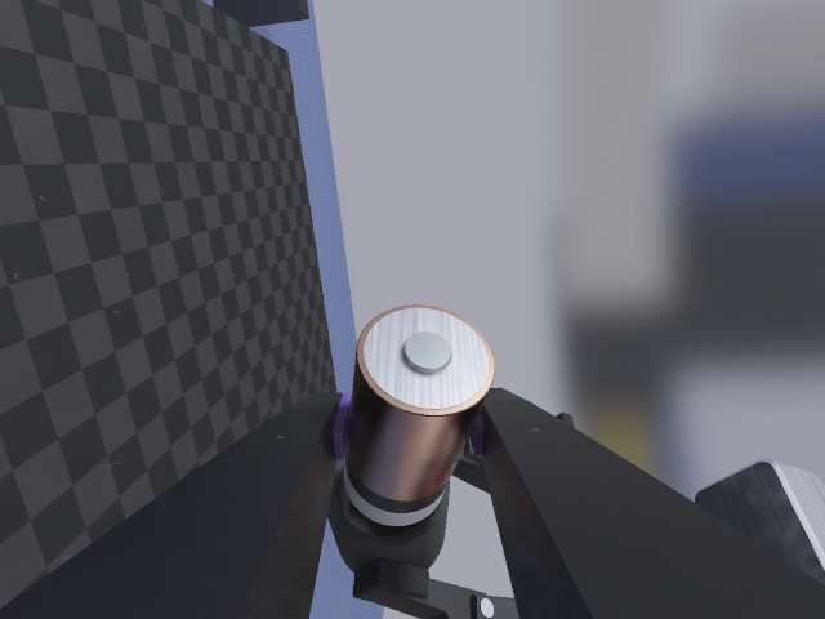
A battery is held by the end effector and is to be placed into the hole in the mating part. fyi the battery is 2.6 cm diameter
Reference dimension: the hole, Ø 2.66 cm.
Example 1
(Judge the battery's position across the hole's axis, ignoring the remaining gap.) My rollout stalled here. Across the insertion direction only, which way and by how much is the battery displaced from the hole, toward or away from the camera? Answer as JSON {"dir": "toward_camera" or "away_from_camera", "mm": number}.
{"dir": "toward_camera", "mm": 1.4}

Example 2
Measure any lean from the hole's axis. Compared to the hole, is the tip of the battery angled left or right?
Left.

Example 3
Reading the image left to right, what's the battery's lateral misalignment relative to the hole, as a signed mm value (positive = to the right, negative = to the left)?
+2.6 mm

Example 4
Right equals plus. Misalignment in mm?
2.6 mm
